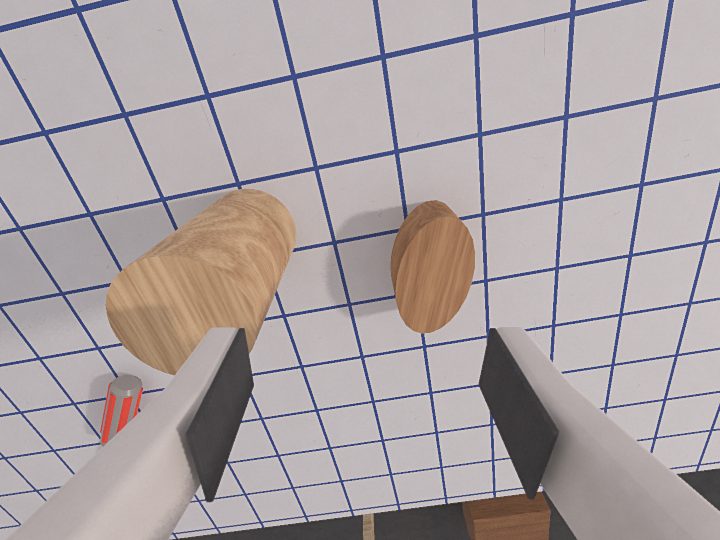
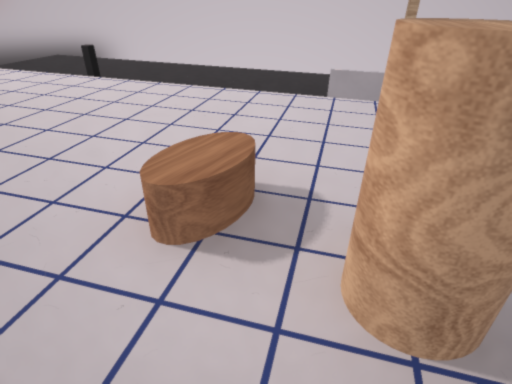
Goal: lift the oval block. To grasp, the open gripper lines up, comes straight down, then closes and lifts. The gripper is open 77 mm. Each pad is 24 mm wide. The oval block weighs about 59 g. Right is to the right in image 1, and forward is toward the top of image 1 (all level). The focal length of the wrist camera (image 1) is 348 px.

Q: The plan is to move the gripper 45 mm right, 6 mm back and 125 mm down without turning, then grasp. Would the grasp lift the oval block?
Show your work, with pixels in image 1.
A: Open fingertips: [371, 238] and [487, 239]
Their height above the table: 4 mm
Way in: clear.
The fingers overlap it by 31 mm from their tips.
Width at the pads: 45 mm
Once gripped, the pads press on it about 5° from head-on.
Weight: about 59 g
Center of mass: [429, 267], 14 mm horizontally from the middle of where it's gripped
The pads can hold that.
Answer: Yes.
